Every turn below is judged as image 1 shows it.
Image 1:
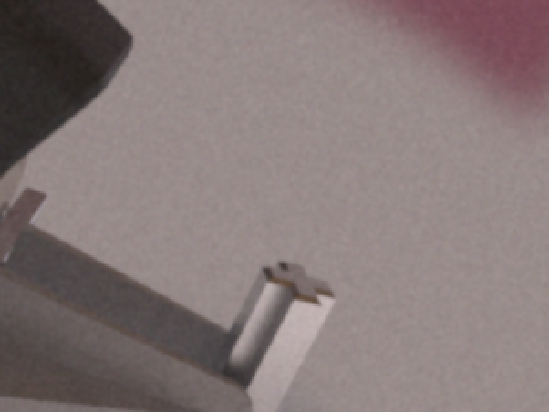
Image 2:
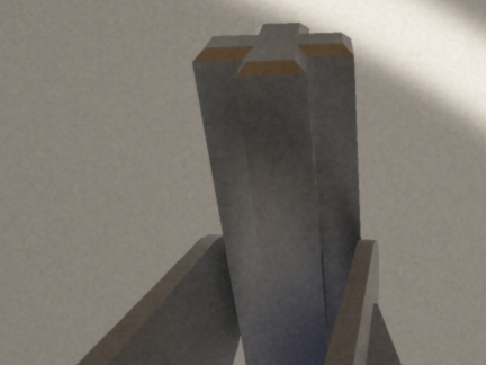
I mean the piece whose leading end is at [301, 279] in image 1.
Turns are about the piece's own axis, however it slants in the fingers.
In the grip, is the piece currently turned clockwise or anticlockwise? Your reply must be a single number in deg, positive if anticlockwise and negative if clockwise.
11
